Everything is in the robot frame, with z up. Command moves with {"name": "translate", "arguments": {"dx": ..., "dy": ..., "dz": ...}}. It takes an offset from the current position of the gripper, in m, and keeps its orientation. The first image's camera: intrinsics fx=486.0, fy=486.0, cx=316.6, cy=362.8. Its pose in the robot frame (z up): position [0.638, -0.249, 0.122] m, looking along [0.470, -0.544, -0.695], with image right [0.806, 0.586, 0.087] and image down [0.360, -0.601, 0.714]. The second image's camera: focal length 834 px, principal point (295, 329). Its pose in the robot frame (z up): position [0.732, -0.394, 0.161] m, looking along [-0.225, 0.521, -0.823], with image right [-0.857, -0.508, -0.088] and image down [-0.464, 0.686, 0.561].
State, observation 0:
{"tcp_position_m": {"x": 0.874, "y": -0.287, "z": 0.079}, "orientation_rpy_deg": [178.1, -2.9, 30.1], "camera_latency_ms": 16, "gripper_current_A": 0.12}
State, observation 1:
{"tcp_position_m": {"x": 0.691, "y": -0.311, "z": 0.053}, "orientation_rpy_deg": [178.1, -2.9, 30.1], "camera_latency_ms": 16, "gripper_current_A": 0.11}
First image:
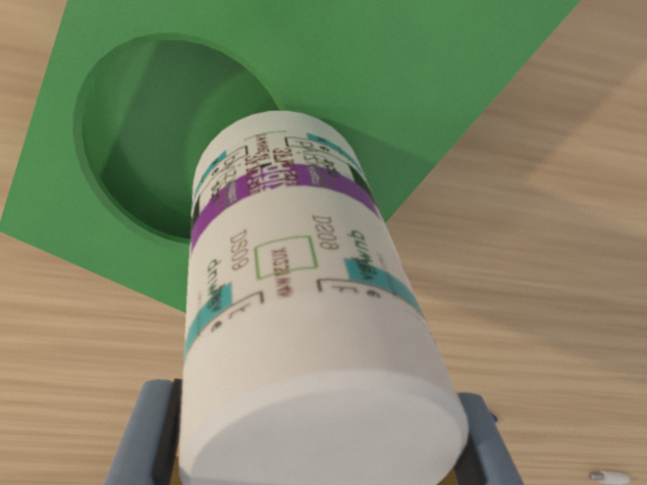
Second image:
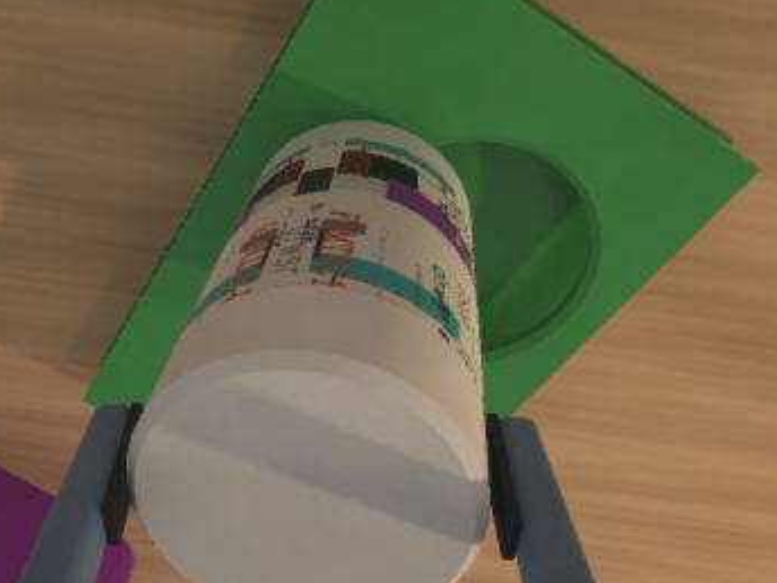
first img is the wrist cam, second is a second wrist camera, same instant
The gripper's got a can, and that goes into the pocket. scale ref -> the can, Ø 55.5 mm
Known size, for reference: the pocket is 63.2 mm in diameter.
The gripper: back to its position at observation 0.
{"name": "translate", "arguments": {"dx": 0.183, "dy": 0.024, "dz": 0.026}}
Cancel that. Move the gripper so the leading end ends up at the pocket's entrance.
{"name": "translate", "arguments": {"dx": -0.029, "dy": -0.006, "dz": -0.002}}
